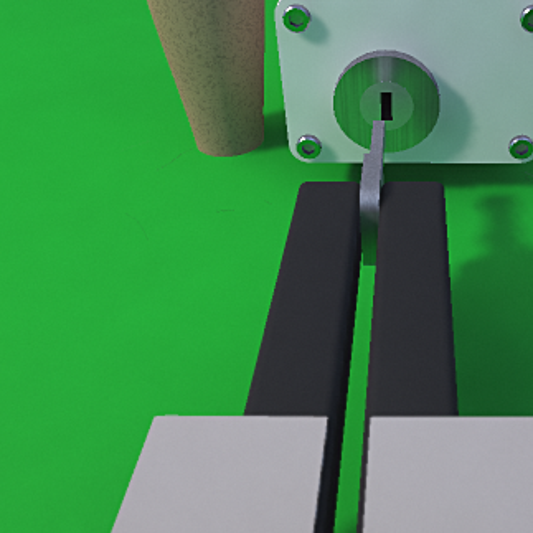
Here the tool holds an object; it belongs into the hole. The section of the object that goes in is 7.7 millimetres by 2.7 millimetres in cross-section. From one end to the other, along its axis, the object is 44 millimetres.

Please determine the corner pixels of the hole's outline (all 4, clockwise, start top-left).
[380, 92], [391, 92], [392, 120], [381, 120]

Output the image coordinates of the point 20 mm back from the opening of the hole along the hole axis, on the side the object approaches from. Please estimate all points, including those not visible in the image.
[383, 145]

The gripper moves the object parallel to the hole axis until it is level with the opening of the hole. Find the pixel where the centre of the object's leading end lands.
[381, 112]

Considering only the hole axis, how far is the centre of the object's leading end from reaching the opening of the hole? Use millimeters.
9 mm

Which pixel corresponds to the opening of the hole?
[386, 106]

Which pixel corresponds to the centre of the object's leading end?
[379, 129]

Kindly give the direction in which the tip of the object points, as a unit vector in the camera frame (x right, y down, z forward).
[0.01, -0.56, 0.83]

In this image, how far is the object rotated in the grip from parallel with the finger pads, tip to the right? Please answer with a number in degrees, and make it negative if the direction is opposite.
0

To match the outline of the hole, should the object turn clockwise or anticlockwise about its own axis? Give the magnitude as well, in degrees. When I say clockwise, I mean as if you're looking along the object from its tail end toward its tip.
0 degrees

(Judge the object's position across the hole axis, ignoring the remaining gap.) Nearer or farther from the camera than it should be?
farther

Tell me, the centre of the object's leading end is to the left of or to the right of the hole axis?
Left

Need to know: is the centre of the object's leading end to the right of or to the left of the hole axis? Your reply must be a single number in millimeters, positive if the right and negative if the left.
-1
